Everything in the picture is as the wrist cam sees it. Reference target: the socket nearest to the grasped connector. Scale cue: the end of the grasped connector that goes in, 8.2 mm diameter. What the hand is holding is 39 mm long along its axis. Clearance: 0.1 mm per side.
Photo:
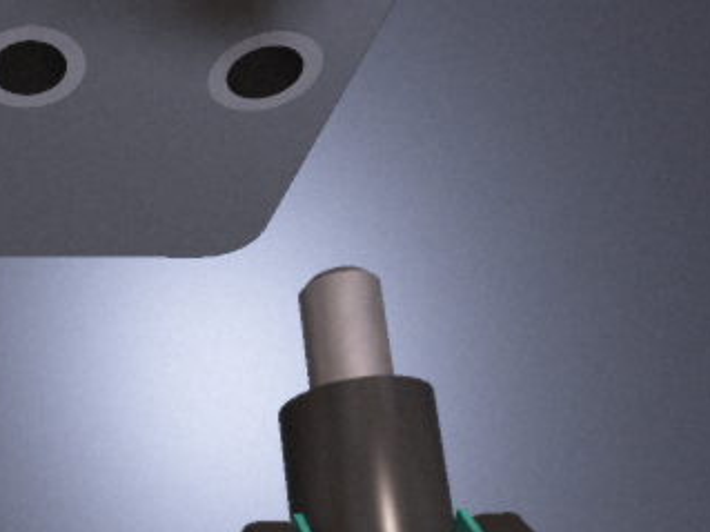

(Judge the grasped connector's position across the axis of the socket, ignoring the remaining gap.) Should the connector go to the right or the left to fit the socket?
It should go to the left.
